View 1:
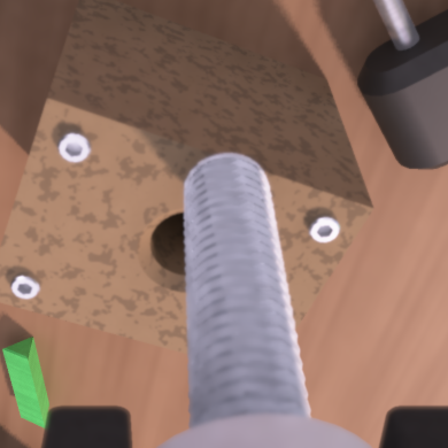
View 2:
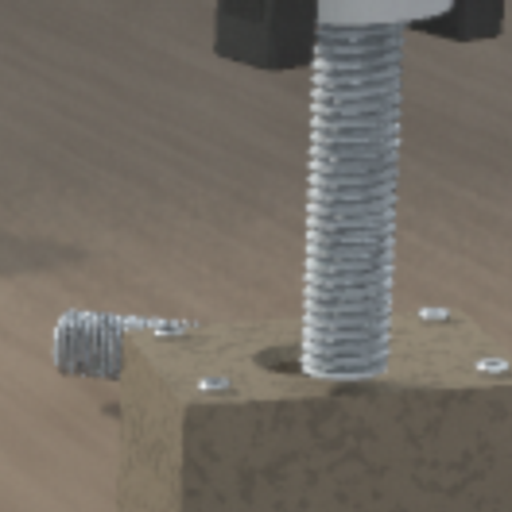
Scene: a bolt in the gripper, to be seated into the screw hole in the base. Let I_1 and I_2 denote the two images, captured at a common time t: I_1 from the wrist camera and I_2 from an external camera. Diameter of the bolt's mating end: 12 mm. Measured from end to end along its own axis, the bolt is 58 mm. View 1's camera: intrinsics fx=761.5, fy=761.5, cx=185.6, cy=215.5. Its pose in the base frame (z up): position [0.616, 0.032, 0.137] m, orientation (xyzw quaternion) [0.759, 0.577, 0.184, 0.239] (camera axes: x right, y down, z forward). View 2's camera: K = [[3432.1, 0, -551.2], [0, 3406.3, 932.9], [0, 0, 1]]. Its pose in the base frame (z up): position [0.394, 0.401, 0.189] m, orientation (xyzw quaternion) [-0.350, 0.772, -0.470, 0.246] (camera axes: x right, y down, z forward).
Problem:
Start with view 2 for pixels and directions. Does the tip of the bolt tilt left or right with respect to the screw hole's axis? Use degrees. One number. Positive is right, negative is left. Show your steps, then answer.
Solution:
Tip at (344, 369)
30 mm back along its center line: (354, 152)
If it were straight, that would be at (358, 152)
The difference has a component of 4.4 px left
At about 7.75 px/mm, that's 4.4 / 7.75 = 0.6 mm
Its back end leans asin(0.6 / 30) = 1° that way, so its tip points right
So: 1

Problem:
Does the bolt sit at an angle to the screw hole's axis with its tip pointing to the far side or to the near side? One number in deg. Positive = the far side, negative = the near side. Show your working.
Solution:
If it were straight, the bolt would be seen about 73° from end-on
It's seen about 74° from end-on
Its back end leans 74 - 73 = 1° to the far side, so its tip points to the near side
So: -1

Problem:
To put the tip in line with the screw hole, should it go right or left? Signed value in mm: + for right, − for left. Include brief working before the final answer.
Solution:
Tip at (344, 369), screw hole at (311, 359)
Gap along the axis ≈ 2.8 mm
Pushed straight in, it lands at (343, 389)
Its miss has a component of 33.8 px right
Scale that way ≈ 7.4 px/mm
Offset = 33.8 / 7.4 = 4.6 mm
So: -4.6

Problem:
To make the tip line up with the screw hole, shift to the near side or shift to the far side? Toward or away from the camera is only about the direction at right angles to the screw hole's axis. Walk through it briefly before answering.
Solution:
View 2: tip at (344, 369), screw hole at (311, 359)
View 1: tip at (226, 186), screw hole at (190, 252)
Let g be the gap along the axis, d the offset away from view 2's camera, and s the offset to the right in view 2
s ≈ 4.6 mm
In view 2 it looks -1.3 mm out along the axis: 0.96 g + 0.29 d = -1.3
In view 1 it looks 5.1 mm across the axis (right is positive): -0.62 d - 0.78 s = 5.1
Solving: g = 2.9 mm, d = -14.0 mm
So: far side
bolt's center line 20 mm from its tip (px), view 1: (235, 280)
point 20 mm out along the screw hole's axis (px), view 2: (319, 220)
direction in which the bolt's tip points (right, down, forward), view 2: [0.07, 0.90, 0.43]
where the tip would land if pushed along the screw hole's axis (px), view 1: (225, 175)
